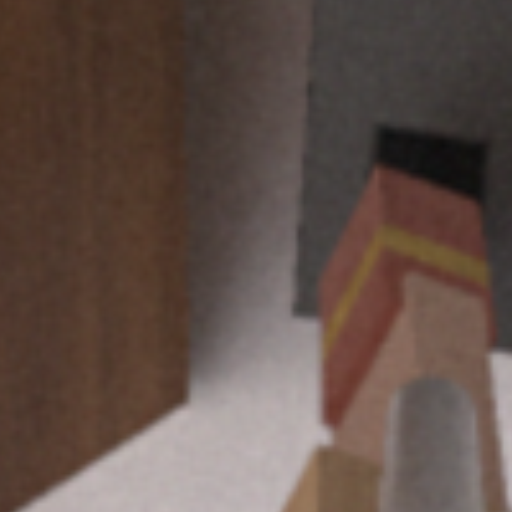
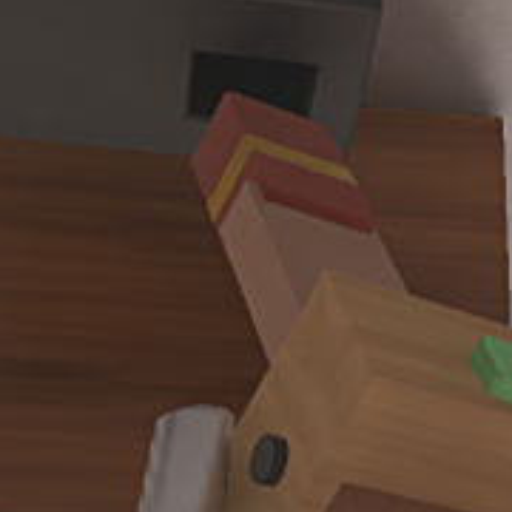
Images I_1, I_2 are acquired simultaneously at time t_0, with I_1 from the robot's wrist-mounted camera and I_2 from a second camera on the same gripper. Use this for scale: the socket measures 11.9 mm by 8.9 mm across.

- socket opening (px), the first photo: (424,207)
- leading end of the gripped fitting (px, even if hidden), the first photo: (395,213)
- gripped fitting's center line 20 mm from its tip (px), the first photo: (405,355)
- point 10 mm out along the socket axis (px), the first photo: (393,245)
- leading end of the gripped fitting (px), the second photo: (249,122)
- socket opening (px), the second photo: (250,93)
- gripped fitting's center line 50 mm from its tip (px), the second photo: (383,418)
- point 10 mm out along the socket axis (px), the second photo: (249,162)
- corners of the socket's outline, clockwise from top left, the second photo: (196,54), (314,67), (302,130), (188,117)
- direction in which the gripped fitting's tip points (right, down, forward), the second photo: [-0.29, -0.54, 0.79]
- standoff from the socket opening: 2.4 mm
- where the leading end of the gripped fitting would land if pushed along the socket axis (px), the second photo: (249,105)
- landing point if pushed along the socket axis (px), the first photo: (403,205)
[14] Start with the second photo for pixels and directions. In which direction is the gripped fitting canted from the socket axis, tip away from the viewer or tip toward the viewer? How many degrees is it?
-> away, 16°
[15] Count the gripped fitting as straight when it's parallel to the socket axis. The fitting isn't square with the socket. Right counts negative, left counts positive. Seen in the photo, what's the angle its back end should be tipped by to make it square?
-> 13°
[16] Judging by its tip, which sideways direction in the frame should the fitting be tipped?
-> Right
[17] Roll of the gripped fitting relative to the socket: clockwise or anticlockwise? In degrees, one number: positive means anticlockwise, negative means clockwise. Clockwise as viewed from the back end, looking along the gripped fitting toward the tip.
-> -21
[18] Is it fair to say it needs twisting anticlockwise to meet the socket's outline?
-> Yes
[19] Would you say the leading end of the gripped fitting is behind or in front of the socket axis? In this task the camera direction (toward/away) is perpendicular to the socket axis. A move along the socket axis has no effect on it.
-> behind
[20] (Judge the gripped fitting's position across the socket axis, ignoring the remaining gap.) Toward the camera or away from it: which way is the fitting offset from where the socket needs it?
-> Away
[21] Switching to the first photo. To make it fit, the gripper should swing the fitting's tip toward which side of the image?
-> Right
